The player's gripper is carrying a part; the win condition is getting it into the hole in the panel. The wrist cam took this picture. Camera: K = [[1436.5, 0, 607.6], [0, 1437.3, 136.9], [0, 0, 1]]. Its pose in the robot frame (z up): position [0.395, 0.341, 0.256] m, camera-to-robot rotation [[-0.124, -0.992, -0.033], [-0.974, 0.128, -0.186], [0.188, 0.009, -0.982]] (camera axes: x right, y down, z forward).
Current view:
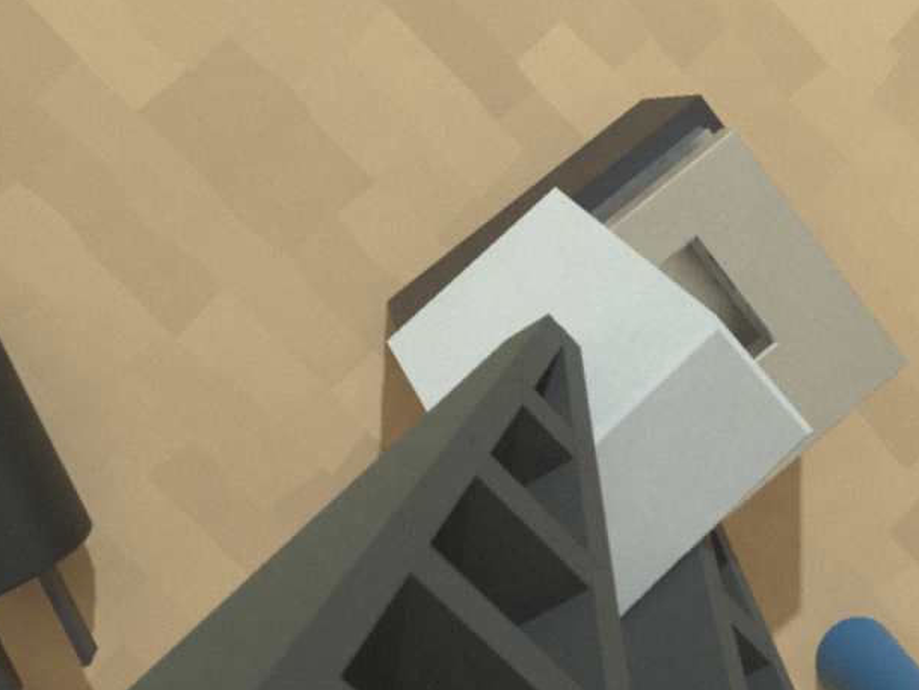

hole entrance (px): [656, 356]
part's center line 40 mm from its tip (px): [640, 454]
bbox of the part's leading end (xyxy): [393, 193, 625, 419]
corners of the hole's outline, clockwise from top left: [534, 370], [695, 239], [774, 343], [617, 474]
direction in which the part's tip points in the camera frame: [-0.34, -0.21, 0.92]
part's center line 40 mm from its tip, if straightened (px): [570, 366]
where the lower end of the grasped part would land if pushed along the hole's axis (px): [483, 277]
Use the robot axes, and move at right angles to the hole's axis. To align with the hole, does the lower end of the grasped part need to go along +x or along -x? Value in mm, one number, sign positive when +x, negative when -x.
-14.3
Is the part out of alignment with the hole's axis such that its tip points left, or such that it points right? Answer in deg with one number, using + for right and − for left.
-9.1
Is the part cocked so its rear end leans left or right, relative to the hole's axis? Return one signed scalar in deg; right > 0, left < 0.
9.1
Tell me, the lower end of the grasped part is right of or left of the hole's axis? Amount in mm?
left, 23.9 mm
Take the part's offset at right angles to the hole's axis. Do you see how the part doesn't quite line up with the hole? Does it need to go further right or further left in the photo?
It needs to go further right.
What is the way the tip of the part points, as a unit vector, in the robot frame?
[0.22, 0.13, -0.97]
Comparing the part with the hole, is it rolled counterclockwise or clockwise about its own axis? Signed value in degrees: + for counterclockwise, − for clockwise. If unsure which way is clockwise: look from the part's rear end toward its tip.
4.4
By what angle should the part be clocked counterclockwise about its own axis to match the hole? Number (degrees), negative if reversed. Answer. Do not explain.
-4.4
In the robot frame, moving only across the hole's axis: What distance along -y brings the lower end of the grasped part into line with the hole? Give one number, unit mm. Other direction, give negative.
22.3
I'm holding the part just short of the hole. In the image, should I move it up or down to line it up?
down
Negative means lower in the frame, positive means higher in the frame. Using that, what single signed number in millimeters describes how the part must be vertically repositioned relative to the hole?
-11.3 mm
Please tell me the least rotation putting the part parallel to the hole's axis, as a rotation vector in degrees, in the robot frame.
[-8, 13, 0]
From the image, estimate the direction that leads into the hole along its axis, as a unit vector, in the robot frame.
[0.00, 0.00, -1.00]
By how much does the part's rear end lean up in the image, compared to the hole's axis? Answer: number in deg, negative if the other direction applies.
-11.7
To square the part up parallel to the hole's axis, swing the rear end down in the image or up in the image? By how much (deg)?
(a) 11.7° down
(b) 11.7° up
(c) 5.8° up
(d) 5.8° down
b
